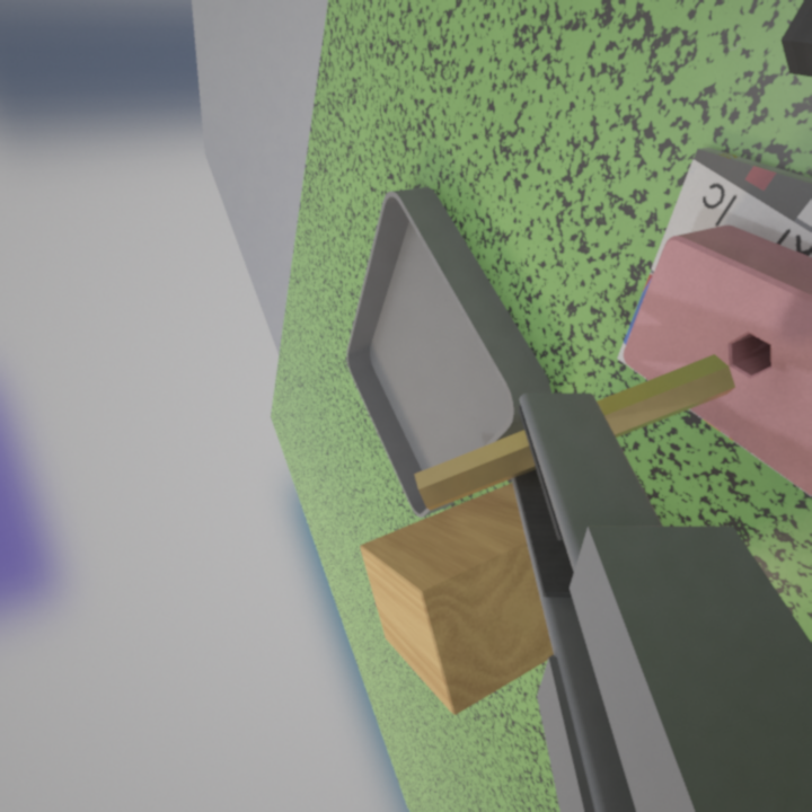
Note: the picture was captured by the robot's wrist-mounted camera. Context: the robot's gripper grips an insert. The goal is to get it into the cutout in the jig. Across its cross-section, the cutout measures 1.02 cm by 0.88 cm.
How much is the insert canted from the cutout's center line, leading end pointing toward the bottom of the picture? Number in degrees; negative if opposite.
-0.9
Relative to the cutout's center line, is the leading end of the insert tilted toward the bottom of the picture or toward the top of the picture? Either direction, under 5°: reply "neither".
neither
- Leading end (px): (721, 374)
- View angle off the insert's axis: 65.3°
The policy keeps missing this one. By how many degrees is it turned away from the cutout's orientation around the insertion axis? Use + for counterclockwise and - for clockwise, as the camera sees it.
5.7°
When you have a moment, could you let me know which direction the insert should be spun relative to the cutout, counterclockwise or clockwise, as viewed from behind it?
Clockwise
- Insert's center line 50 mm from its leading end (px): (509, 457)
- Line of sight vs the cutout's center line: 33.9°
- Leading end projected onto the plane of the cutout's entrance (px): (755, 361)
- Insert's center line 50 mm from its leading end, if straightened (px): (546, 441)
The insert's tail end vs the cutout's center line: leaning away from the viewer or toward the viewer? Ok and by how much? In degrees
Away, 28.7°
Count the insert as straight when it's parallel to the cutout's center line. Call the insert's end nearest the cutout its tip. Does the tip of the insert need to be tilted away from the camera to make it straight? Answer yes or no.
yes
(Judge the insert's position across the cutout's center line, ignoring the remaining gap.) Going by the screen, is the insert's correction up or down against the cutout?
The correction is up on the screen.
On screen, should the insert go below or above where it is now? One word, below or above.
above
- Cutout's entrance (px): (749, 355)
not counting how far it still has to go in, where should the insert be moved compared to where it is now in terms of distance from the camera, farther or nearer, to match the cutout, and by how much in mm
farther, 1 mm
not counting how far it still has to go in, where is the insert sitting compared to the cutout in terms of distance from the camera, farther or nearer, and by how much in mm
nearer, 1 mm
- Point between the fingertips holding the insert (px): (549, 434)
